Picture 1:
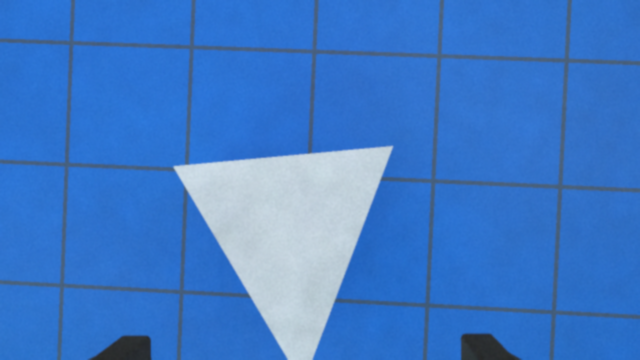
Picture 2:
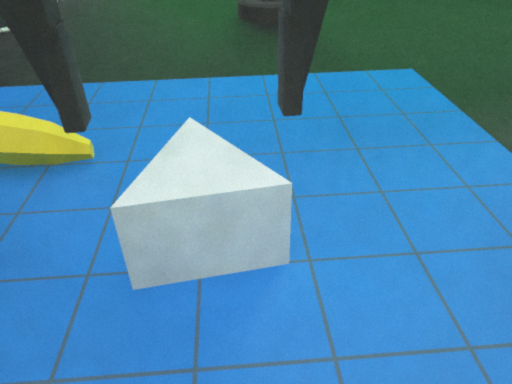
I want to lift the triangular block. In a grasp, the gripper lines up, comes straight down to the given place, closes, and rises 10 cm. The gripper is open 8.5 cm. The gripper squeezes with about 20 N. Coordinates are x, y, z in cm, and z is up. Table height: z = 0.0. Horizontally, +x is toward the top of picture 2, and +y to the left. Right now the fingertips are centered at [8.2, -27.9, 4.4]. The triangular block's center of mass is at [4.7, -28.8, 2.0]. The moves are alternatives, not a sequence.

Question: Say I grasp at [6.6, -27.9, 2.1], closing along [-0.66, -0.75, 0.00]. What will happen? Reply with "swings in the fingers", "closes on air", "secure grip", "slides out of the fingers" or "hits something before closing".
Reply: hits something before closing

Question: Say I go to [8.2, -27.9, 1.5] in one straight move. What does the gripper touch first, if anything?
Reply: Nothing

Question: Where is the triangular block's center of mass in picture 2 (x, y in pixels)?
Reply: [203, 204]

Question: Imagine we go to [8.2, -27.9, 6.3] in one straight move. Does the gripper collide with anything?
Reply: No.

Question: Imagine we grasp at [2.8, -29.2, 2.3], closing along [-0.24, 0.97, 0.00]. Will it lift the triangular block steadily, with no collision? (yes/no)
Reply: yes

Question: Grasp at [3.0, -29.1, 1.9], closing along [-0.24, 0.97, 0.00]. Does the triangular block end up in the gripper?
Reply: Yes.

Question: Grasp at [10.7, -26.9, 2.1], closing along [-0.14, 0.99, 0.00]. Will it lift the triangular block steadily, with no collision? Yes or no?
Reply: No

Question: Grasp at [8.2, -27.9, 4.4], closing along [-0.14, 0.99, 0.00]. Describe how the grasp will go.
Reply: The fingers miss it, and close on air.
